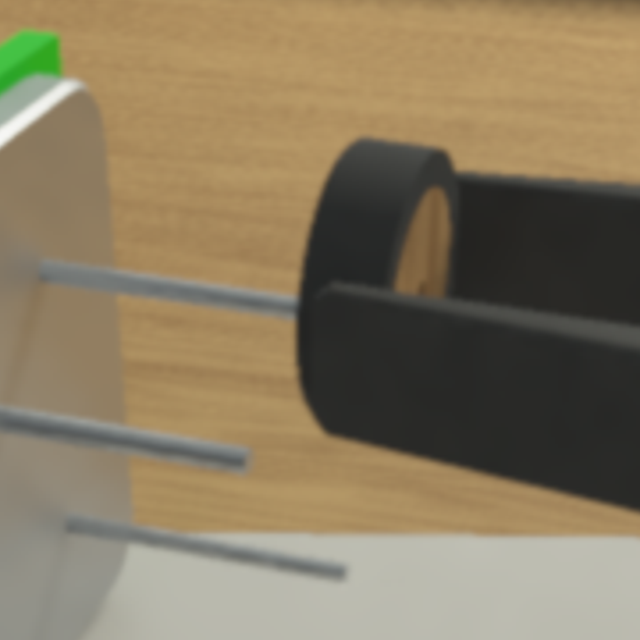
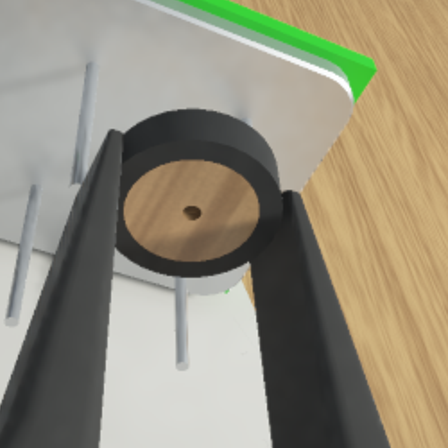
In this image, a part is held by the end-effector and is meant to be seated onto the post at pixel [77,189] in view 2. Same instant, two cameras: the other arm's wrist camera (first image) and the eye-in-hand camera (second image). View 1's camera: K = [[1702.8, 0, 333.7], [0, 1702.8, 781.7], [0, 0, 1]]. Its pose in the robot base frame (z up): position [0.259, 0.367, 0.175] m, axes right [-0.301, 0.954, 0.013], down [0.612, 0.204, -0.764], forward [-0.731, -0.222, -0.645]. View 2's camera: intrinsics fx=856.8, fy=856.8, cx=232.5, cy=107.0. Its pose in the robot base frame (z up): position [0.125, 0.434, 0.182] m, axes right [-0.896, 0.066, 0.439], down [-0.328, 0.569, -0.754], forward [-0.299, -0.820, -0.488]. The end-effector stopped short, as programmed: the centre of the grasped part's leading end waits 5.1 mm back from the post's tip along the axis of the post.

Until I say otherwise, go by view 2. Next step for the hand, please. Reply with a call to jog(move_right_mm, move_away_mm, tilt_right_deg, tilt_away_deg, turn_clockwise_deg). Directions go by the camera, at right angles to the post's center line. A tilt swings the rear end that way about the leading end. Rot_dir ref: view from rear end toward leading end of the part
jog(-21.1, 8.3, 1, 0, 0)
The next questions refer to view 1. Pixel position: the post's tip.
(249, 461)
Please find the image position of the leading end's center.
(338, 282)
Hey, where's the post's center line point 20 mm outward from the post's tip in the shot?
(418, 491)
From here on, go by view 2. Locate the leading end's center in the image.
(191, 177)
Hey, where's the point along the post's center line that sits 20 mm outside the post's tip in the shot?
(67, 265)
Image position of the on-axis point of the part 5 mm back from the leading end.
(191, 195)
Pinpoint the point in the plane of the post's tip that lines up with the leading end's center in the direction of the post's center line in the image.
(190, 159)
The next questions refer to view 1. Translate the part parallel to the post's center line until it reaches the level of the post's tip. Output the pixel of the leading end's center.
(296, 276)
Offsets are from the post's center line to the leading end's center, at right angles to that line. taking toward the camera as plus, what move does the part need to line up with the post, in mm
+7.9 mm
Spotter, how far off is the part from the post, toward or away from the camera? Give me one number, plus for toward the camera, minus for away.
-7.9 mm
